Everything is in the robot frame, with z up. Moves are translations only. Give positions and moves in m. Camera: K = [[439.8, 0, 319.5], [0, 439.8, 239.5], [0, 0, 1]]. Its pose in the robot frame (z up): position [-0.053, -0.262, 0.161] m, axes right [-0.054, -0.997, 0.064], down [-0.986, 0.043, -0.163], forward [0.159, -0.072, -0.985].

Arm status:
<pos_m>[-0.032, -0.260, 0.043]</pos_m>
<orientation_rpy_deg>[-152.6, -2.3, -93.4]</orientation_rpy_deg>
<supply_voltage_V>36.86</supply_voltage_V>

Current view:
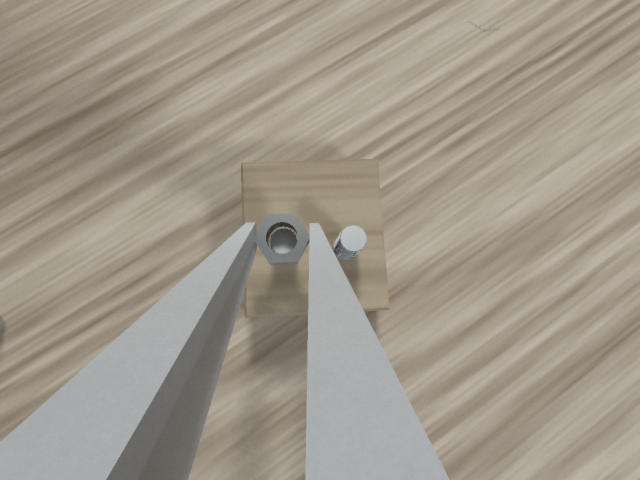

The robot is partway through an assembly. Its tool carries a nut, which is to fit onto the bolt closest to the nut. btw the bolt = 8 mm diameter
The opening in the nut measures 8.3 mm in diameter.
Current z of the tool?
0.043 m
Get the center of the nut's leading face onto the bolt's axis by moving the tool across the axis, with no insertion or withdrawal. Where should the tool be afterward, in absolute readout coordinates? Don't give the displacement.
[-0.032, -0.260, 0.043]
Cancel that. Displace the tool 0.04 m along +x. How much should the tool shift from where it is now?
[0.040, 0.000, 0.000]
